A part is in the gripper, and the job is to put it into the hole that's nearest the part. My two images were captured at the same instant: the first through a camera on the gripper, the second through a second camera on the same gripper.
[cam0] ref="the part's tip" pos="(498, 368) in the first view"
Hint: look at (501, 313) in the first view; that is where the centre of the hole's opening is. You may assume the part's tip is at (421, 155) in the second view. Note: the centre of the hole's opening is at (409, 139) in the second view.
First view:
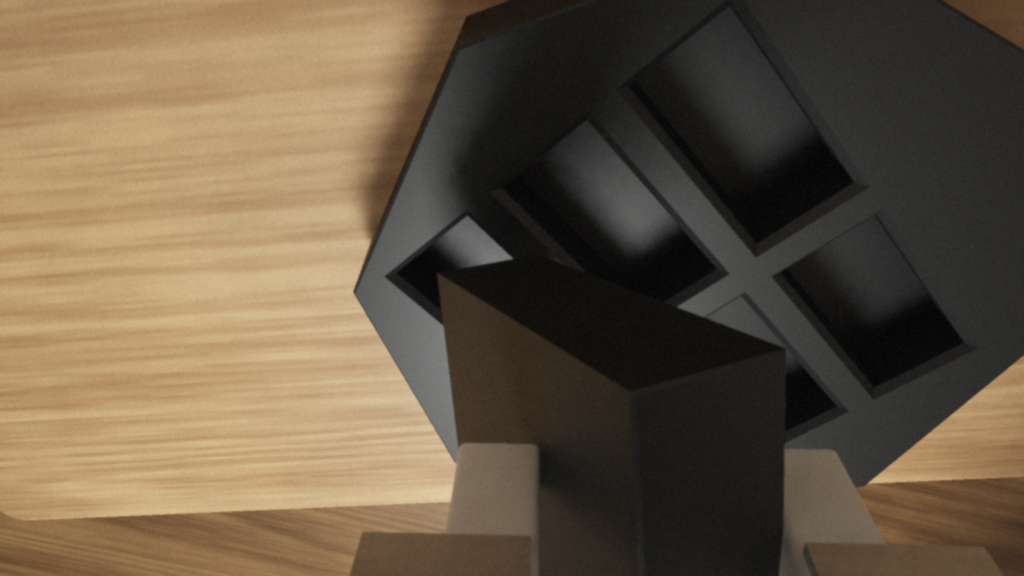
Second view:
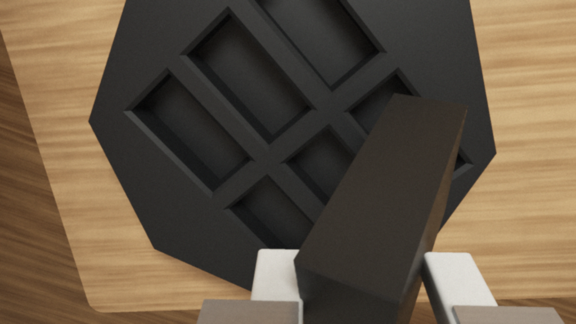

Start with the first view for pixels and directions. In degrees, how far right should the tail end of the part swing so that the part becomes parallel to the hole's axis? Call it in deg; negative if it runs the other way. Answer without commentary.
-23
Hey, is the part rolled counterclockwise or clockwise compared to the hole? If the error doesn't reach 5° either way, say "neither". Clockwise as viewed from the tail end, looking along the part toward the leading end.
Clockwise
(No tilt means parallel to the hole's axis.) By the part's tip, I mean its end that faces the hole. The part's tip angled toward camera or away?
away
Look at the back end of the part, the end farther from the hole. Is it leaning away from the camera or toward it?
Toward it
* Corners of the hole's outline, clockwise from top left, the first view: (395, 277), (466, 219), (601, 346), (530, 391)
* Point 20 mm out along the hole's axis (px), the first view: (498, 364)
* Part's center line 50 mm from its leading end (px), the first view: (607, 456)
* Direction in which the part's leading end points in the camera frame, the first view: [-0.40, -0.21, 0.89]
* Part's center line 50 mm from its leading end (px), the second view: (380, 253)
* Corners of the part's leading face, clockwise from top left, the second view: (396, 93), (466, 105), (443, 208), (388, 193)
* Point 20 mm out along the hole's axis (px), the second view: (420, 154)
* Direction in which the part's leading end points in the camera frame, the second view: [0.47, -0.61, 0.64]
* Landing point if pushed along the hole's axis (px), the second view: (409, 139)
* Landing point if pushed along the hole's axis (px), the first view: (501, 312)
